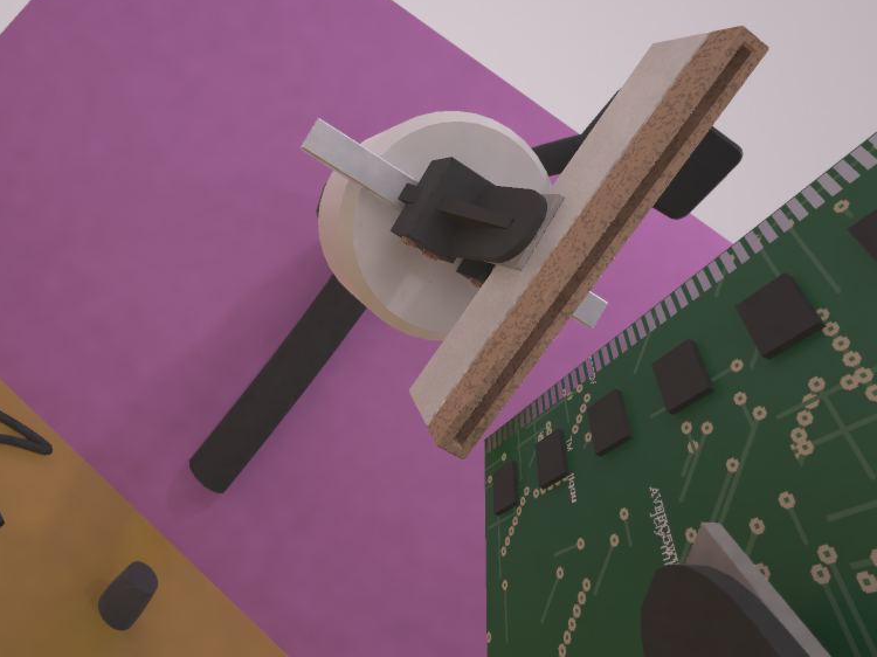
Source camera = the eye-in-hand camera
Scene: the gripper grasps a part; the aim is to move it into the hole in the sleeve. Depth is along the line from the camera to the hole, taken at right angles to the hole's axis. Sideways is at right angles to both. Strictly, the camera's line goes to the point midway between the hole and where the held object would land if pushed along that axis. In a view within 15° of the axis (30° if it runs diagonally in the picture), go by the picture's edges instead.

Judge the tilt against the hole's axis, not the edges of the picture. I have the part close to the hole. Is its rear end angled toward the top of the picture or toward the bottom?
Bottom
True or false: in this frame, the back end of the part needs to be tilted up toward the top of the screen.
True
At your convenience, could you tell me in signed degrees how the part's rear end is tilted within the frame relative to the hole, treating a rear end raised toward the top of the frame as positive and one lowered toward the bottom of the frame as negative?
-32°
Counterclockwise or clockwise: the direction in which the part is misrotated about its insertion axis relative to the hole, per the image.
counterclockwise
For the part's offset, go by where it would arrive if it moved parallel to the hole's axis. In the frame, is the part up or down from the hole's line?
It's down from the line in the frame.
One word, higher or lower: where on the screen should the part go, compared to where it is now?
higher
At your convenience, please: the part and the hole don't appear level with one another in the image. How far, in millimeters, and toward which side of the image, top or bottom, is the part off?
Toward the bottom, 3.7 mm
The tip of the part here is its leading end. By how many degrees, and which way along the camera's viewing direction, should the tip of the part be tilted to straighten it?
7° toward the camera
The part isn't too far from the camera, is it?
No, it isn't.
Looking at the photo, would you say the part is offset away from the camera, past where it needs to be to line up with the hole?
No
